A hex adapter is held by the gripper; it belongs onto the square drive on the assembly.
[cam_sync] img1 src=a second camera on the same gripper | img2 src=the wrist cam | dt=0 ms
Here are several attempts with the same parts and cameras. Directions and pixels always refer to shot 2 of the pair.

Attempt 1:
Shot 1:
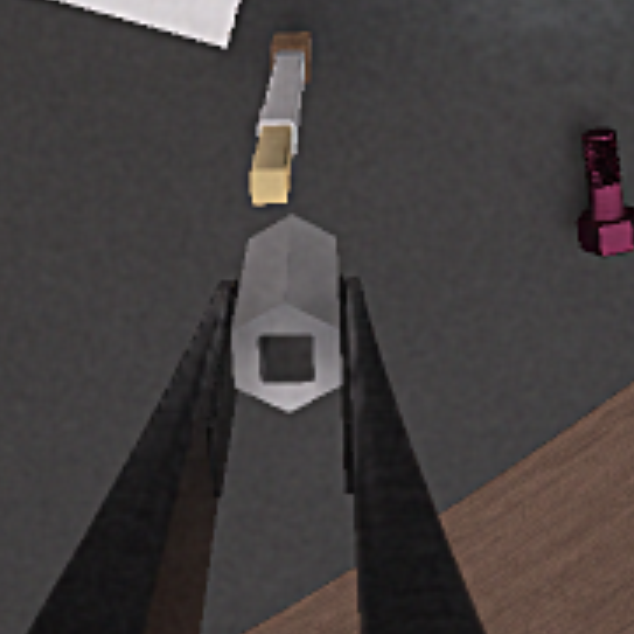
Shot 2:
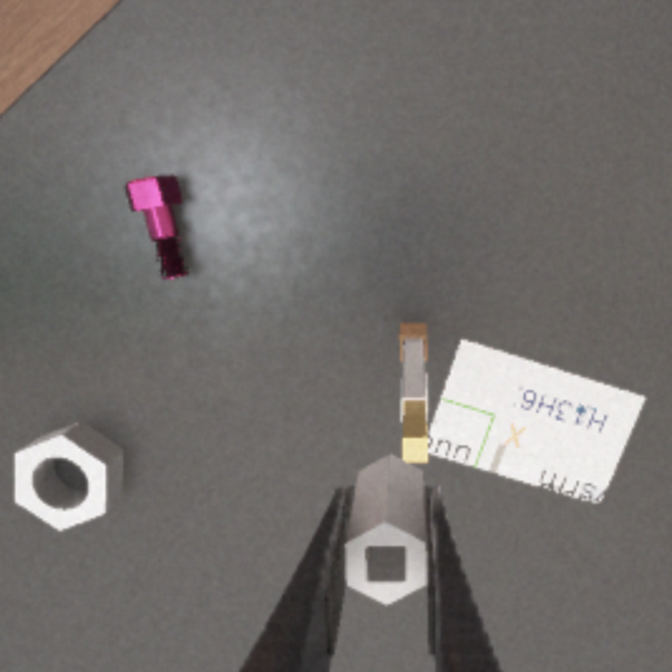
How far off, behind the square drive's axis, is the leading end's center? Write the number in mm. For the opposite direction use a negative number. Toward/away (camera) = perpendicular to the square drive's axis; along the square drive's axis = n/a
-2.3
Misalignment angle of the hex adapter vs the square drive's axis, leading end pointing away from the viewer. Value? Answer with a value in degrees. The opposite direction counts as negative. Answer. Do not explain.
0
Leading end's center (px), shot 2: [391, 487]

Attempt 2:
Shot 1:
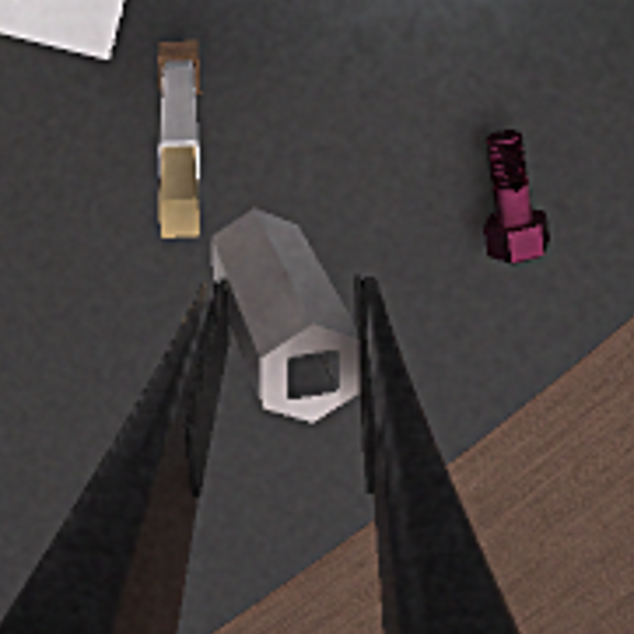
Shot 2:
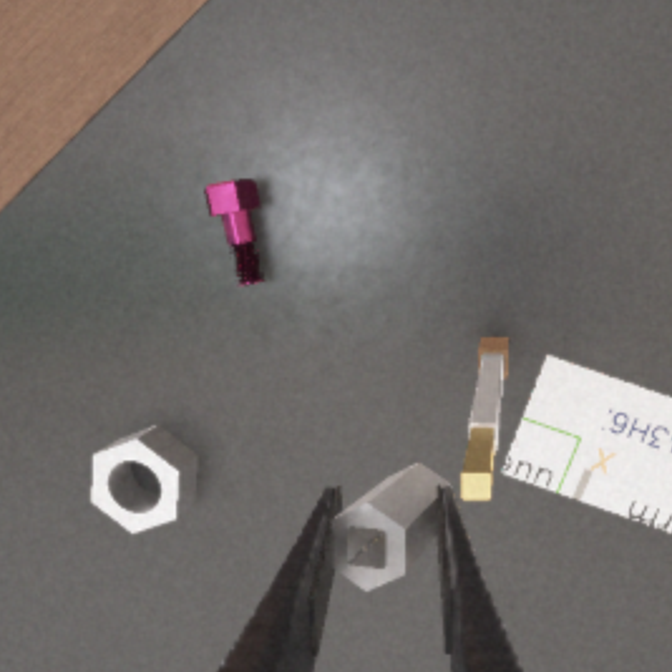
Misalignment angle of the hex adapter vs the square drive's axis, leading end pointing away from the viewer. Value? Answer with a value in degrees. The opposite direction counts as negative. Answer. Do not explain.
6
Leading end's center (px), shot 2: [418, 497]

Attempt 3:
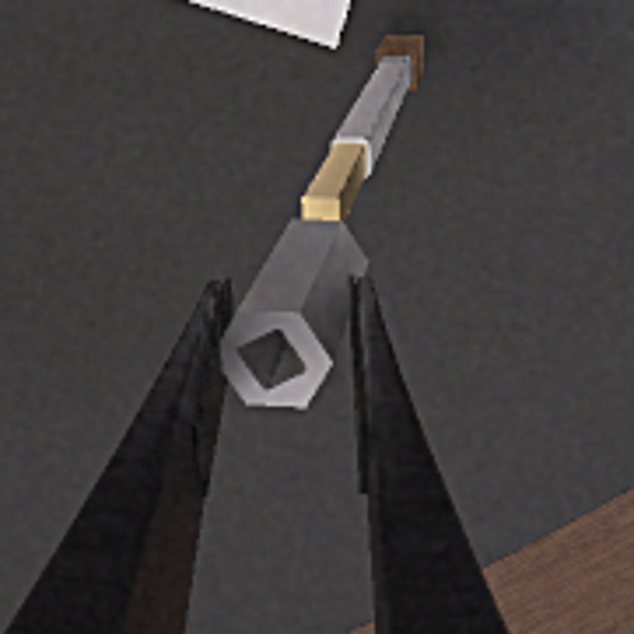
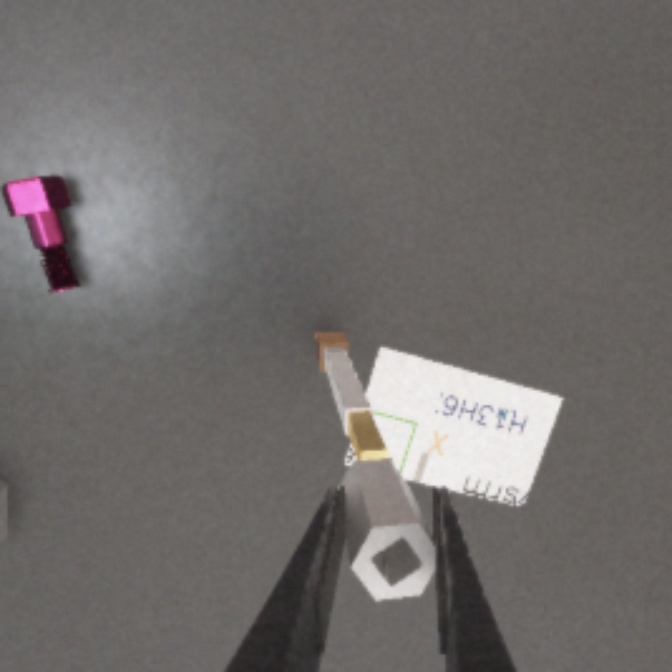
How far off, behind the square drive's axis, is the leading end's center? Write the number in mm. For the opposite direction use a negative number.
-1.6
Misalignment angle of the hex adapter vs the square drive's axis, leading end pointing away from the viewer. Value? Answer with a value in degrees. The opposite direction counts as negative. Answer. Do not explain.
0
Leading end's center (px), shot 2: [372, 489]

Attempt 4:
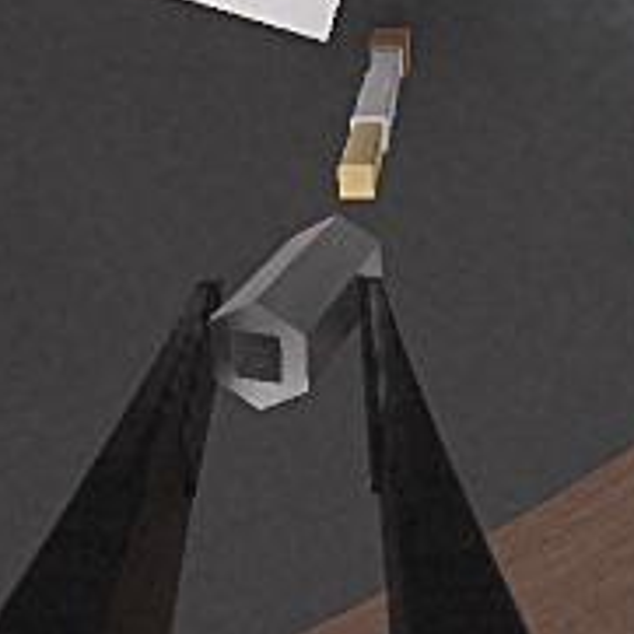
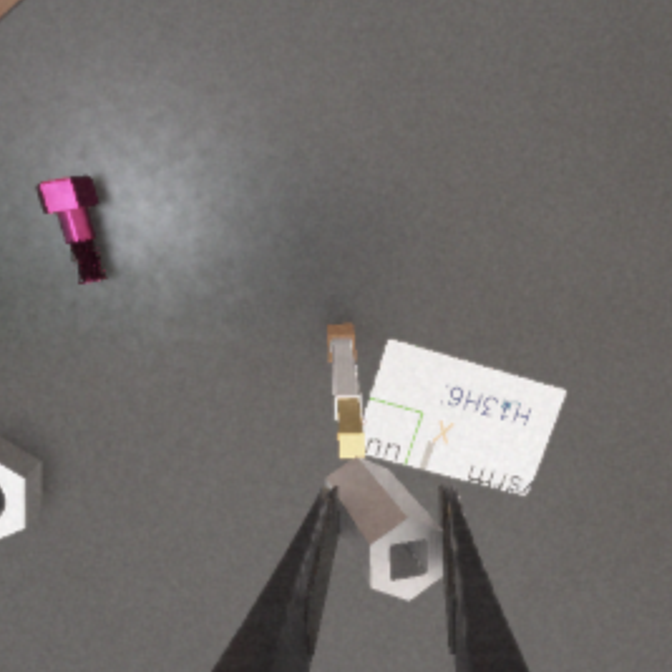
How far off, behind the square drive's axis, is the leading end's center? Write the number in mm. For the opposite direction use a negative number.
-2.0
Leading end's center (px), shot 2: [357, 490]

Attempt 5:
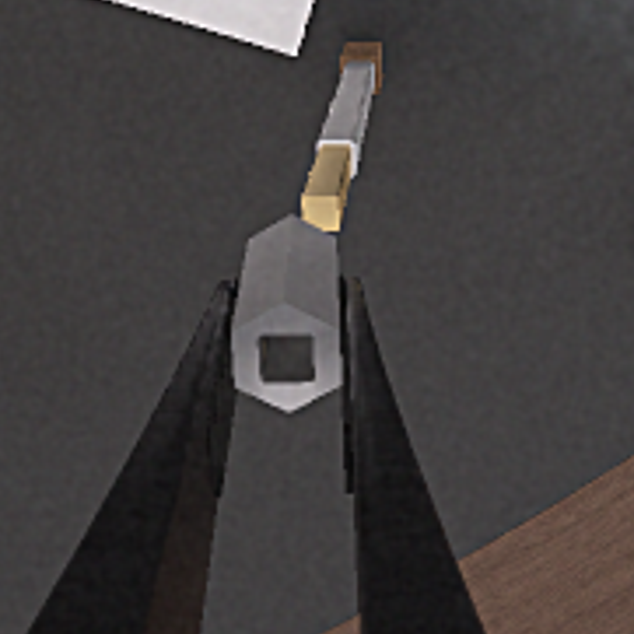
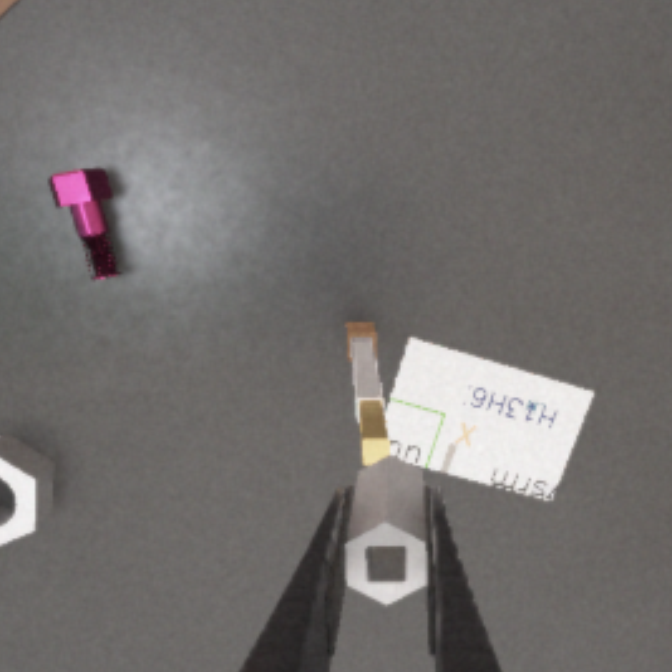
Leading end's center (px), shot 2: [391, 487]

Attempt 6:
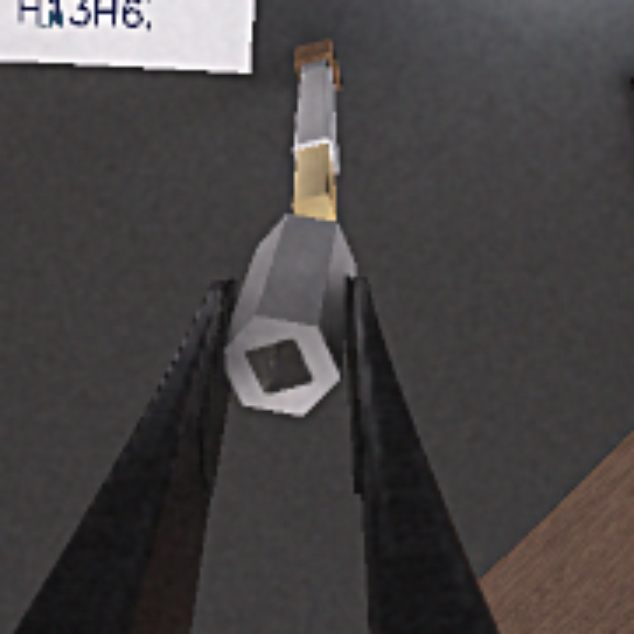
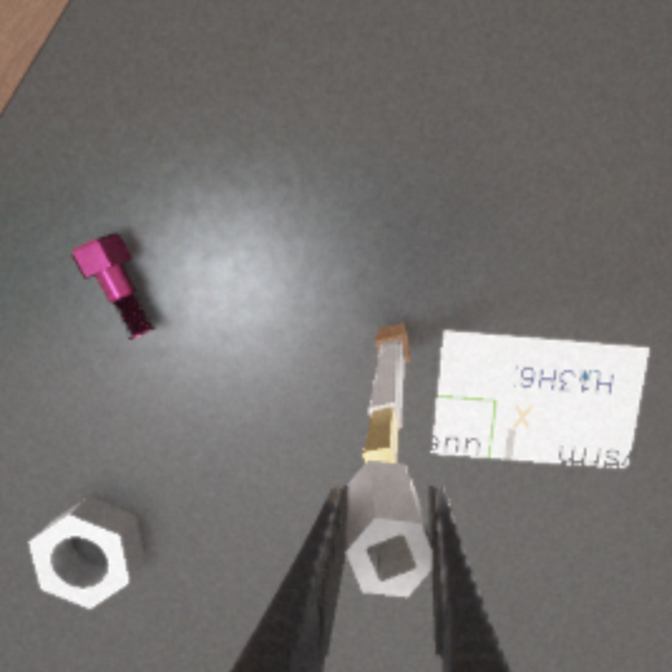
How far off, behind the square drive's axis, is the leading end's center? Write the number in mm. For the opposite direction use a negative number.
-0.5
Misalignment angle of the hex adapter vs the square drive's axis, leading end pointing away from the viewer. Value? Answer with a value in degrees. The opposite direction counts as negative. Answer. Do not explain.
4
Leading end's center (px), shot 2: [381, 491]
